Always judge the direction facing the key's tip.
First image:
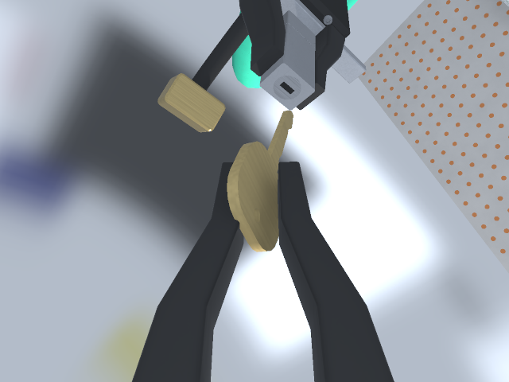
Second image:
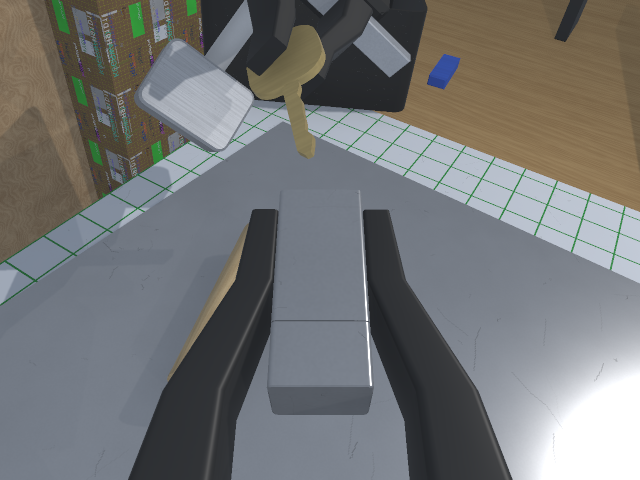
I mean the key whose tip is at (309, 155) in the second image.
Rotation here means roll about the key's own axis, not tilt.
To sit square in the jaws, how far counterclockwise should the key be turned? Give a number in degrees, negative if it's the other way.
+22
